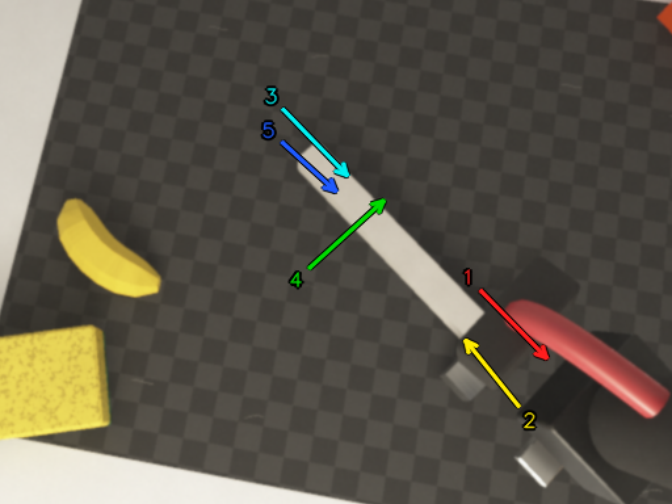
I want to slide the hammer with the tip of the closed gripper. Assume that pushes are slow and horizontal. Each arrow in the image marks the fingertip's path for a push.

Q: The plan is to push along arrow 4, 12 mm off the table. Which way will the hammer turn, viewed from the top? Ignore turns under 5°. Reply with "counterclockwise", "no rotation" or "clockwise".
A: clockwise
